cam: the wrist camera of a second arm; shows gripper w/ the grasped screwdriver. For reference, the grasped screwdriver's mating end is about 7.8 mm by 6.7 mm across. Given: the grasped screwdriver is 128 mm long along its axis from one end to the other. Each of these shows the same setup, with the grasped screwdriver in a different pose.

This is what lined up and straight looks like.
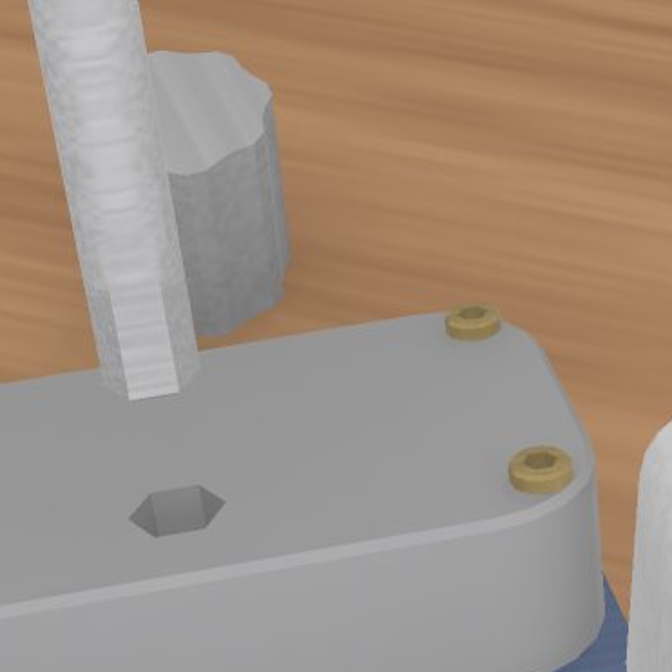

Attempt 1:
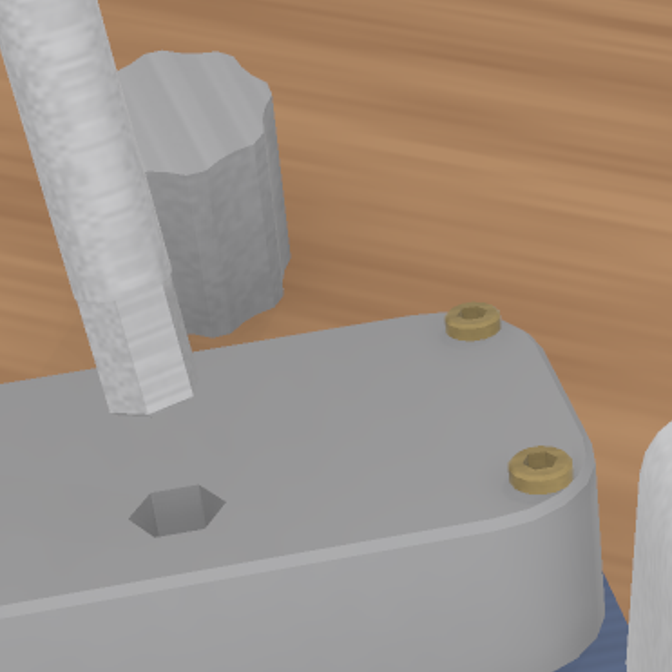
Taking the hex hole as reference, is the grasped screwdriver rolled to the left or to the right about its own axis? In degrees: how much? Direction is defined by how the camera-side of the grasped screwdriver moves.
Right, 20.9°

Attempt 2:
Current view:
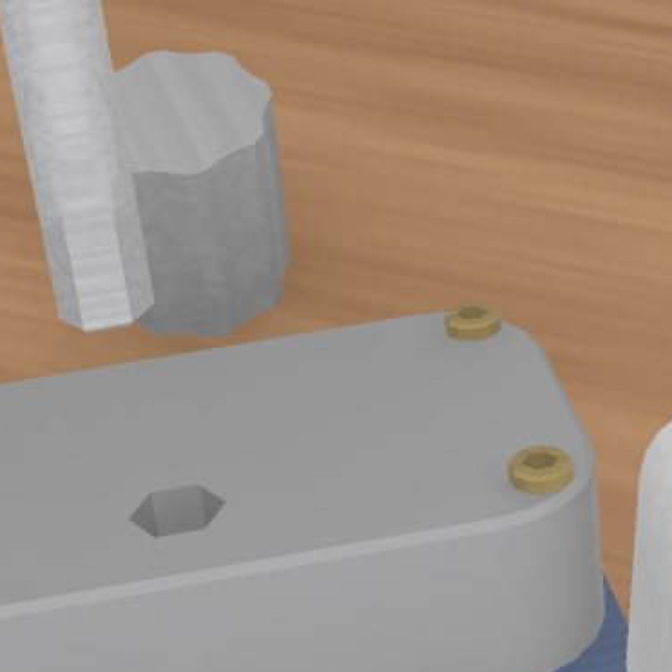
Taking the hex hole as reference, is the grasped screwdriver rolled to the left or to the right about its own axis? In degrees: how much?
Right, 0.6°

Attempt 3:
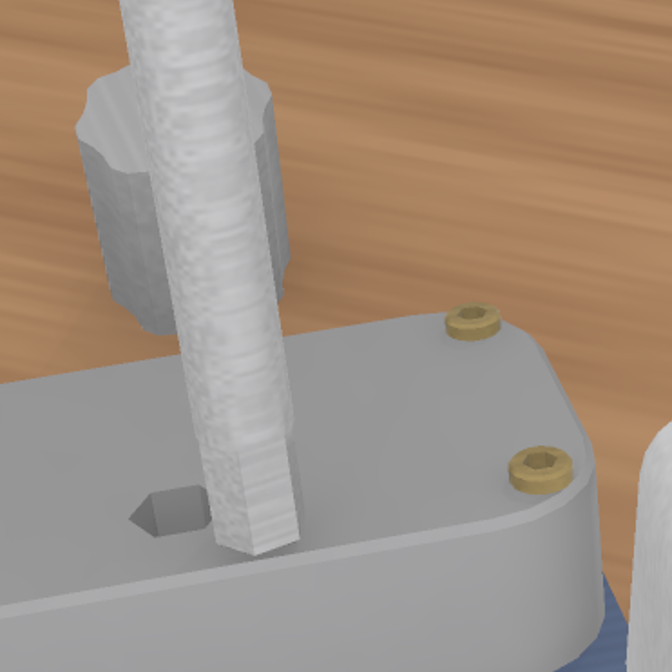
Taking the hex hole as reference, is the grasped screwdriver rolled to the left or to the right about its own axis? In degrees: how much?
Right, 16.9°

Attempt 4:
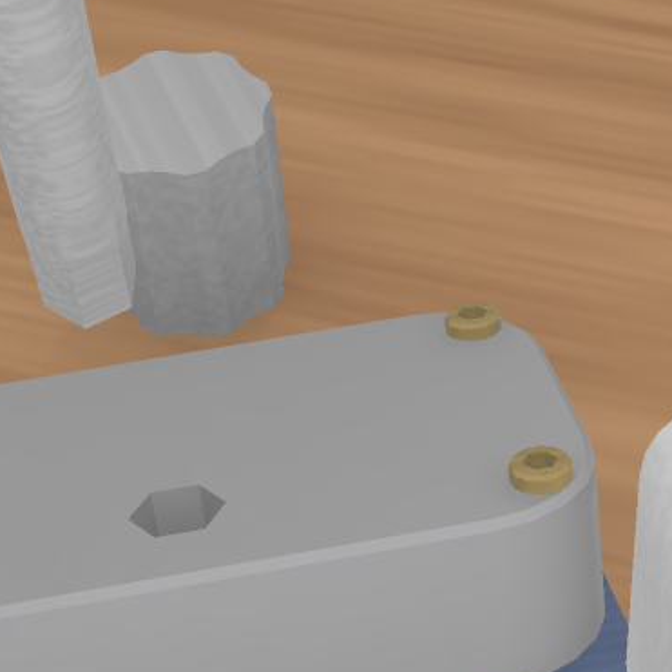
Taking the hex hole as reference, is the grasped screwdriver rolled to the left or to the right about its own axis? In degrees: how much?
Right, 17.7°

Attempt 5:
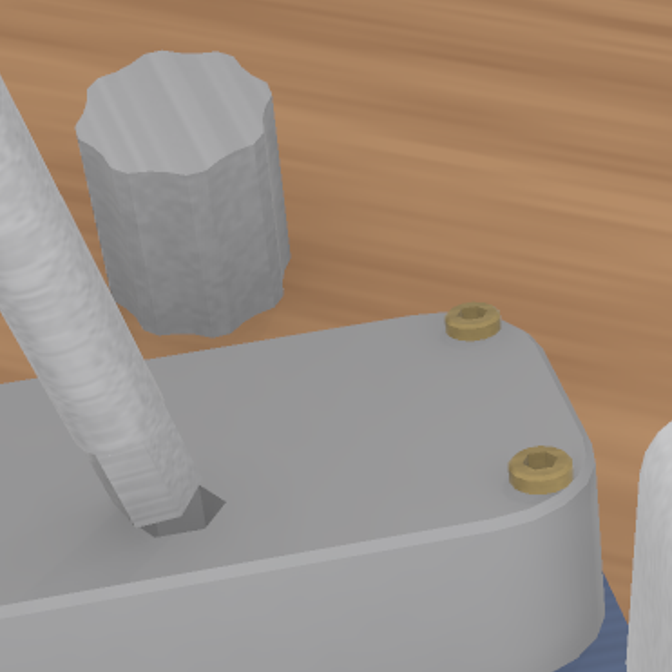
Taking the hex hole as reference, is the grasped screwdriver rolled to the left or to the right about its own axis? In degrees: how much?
Left, 5.6°

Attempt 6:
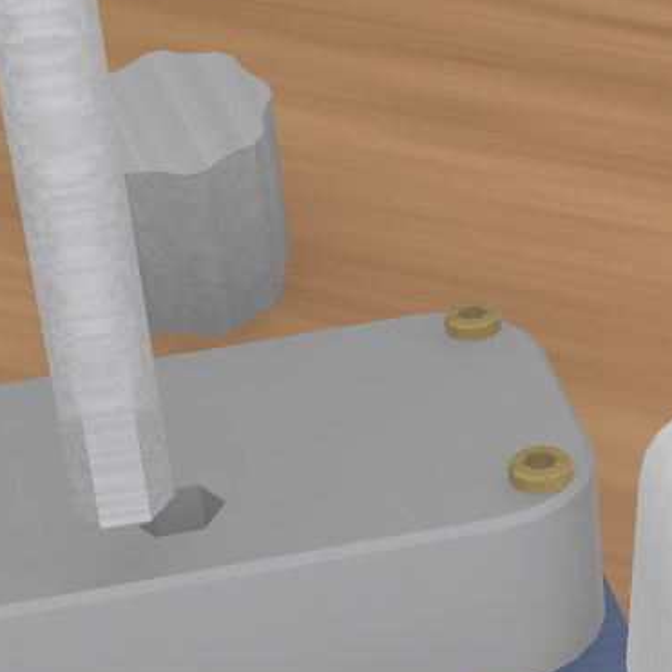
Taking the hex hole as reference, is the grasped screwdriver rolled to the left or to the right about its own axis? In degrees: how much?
Left, 0.5°
